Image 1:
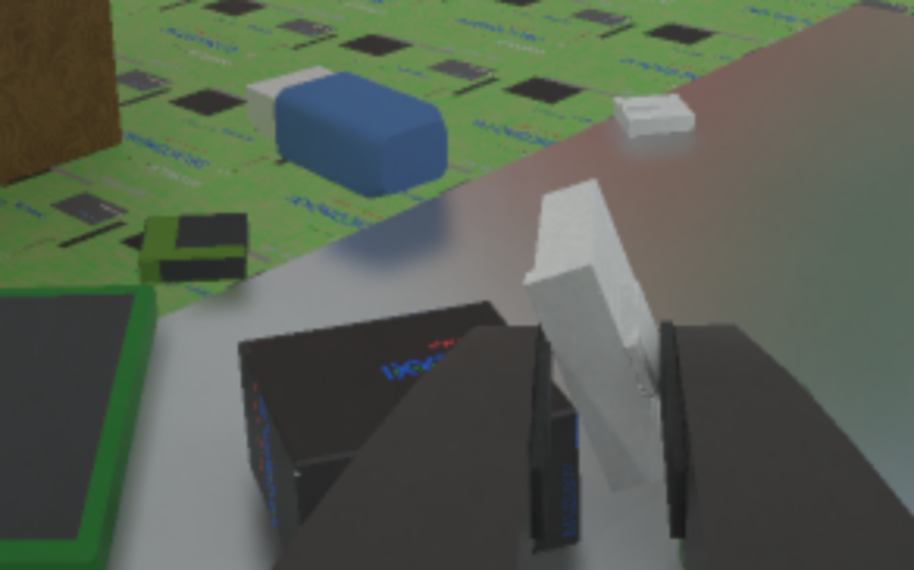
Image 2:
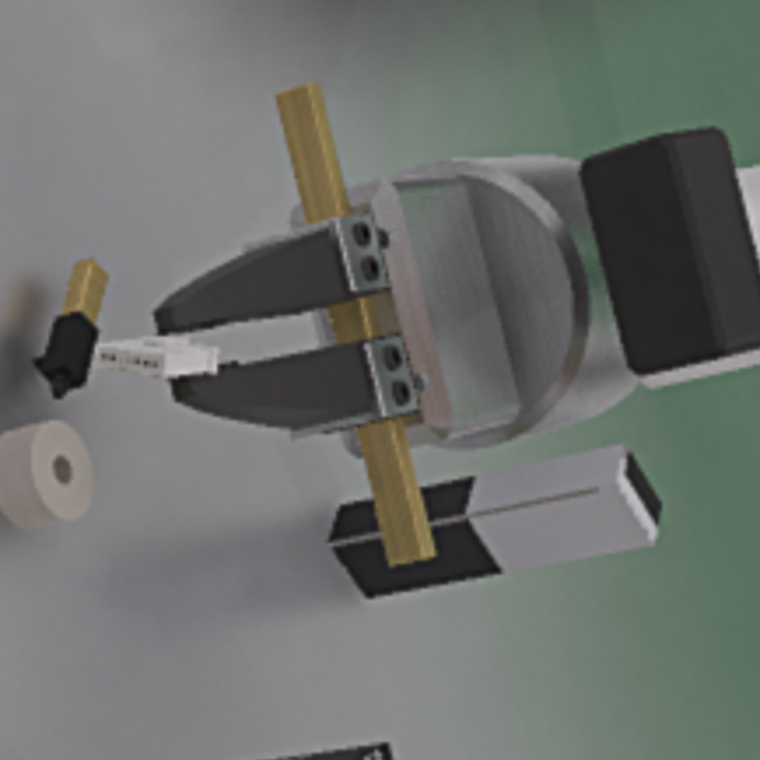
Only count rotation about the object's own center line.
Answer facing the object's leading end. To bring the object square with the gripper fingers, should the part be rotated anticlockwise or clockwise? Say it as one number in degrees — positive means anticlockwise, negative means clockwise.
20
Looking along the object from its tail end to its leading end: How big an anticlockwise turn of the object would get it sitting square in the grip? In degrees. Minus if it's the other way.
-20
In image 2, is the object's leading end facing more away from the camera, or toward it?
Toward
